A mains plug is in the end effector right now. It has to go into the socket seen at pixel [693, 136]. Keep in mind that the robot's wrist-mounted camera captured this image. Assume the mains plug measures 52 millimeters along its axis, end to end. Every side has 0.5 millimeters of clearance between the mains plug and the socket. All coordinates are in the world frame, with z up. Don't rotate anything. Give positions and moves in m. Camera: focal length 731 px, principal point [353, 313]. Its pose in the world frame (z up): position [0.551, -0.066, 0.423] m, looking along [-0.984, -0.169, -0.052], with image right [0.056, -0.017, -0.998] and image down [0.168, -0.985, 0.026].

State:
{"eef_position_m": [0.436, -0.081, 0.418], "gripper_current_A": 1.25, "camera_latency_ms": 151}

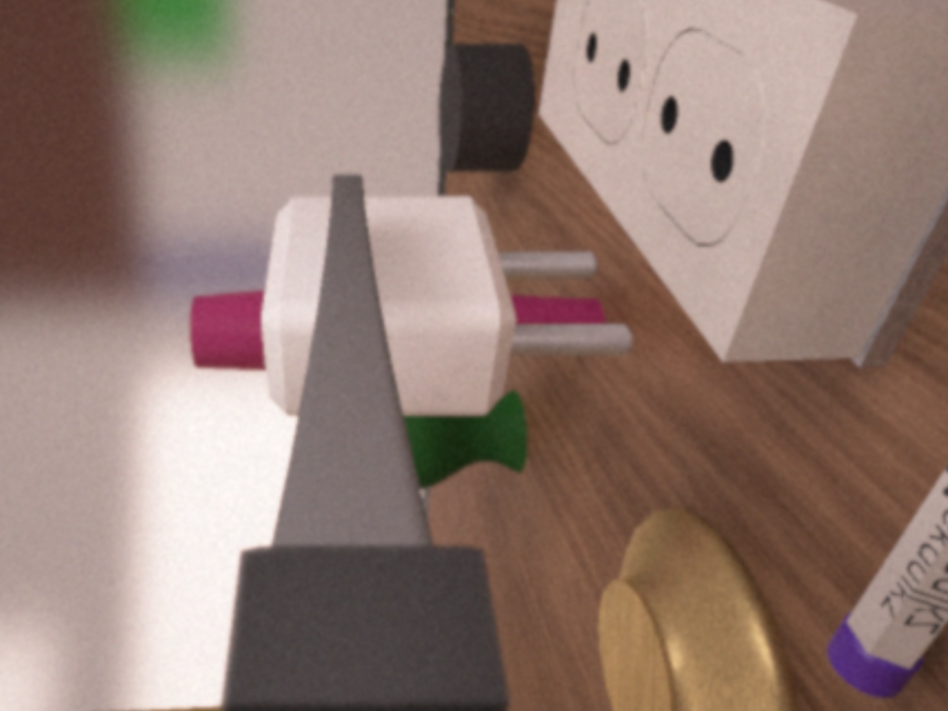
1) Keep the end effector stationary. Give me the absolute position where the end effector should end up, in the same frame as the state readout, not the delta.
[0.436, -0.081, 0.418]

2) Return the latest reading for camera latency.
151 ms
